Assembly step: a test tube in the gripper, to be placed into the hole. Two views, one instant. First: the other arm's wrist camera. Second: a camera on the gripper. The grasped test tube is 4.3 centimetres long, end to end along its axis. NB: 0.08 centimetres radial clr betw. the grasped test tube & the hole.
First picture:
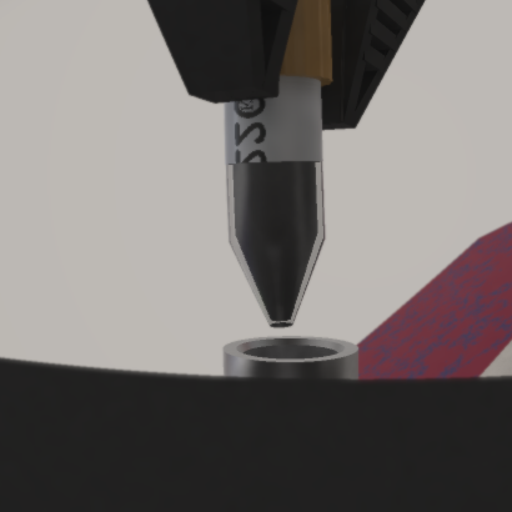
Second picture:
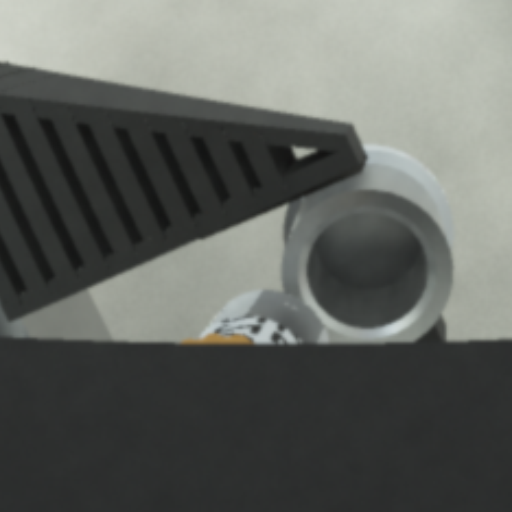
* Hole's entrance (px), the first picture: [290, 347]
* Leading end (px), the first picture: [281, 325]
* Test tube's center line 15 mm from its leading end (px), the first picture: [275, 209]
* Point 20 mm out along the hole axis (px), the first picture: [290, 209]
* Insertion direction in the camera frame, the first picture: [0.00, 1.00, -0.08]
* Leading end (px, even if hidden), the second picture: [286, 317]
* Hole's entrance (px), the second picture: [367, 273]
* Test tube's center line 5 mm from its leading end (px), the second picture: [279, 330]
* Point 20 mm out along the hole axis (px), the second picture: [365, 324]
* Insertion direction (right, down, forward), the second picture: [0.03, 0.00, 1.00]
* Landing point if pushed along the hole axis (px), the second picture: [289, 305]
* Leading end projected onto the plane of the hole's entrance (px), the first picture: [281, 361]

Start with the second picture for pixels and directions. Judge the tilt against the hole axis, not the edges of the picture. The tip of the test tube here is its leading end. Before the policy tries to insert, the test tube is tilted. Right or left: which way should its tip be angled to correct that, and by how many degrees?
Left, 5 degrees

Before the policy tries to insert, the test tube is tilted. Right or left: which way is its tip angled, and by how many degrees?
Right, 5 degrees

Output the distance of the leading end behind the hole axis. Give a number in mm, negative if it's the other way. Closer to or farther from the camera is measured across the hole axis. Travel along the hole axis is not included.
5

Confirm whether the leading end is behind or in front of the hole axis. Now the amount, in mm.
5 mm behind

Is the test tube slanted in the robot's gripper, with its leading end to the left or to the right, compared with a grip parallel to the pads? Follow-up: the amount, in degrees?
7° right
